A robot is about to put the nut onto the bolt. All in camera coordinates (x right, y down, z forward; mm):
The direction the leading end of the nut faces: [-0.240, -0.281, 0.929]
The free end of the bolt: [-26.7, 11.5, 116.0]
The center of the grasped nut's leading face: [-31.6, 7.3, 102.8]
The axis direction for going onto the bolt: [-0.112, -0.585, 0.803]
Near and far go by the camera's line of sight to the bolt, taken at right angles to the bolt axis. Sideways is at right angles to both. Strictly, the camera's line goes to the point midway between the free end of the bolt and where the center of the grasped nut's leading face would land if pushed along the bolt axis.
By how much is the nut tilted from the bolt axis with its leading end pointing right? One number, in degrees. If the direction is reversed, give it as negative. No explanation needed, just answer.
-3
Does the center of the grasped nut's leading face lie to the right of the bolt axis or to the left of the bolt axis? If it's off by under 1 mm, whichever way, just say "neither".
left
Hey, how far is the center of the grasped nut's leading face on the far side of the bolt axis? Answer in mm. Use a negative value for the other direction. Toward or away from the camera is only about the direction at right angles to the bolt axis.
-9
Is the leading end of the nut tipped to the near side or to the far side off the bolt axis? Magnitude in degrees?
far side, 20°
